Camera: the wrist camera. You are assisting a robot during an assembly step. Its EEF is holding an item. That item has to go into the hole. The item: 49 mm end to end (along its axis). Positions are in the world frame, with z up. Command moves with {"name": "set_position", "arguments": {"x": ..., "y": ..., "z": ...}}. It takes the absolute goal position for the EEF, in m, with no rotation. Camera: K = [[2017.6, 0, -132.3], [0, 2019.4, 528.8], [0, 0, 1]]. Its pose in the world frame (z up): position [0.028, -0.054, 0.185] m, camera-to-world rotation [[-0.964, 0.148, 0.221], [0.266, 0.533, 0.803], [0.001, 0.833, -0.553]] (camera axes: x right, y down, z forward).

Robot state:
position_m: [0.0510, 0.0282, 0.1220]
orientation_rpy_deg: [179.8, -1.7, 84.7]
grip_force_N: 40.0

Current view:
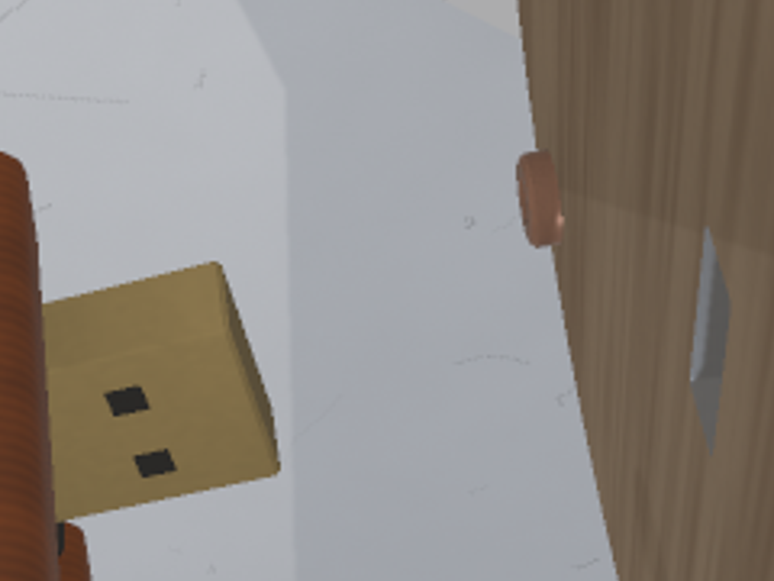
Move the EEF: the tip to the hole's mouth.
{"name": "set_position", "arguments": {"x": 0.0300, "y": 0.0310, "z": 0.1228}}
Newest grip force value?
40.0 N
